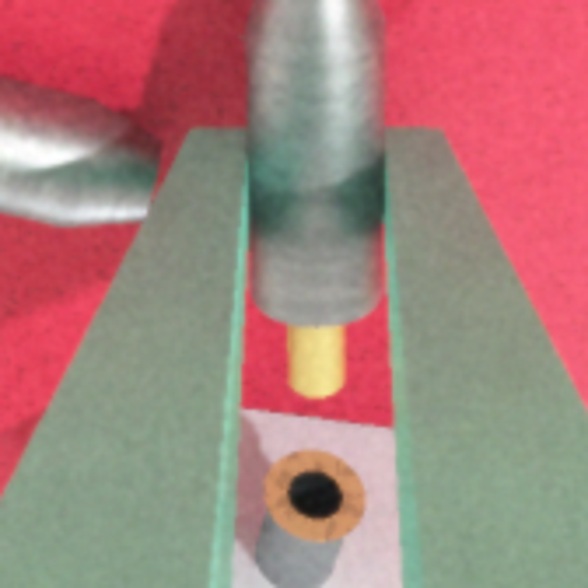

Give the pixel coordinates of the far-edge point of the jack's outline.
[322, 472]

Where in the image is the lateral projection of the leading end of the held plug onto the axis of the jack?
[350, 388]

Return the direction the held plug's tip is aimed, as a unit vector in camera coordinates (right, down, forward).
[0.00, 0.91, 0.42]

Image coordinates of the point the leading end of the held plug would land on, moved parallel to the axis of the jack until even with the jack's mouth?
[283, 492]

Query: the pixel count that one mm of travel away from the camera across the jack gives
8.3

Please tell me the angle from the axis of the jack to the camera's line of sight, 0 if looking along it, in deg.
34 degrees

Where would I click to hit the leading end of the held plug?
[316, 385]

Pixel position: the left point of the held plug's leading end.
[297, 383]

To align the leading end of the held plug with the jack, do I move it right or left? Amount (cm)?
Right, 0.3 cm

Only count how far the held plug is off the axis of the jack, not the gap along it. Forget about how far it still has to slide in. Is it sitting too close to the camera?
Yes

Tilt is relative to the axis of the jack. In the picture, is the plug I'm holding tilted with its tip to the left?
No

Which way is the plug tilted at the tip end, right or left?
Right

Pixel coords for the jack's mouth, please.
[315, 495]

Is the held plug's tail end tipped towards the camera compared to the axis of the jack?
No

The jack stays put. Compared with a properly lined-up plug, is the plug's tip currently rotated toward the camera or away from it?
The tip is rotated 15° toward the camera.
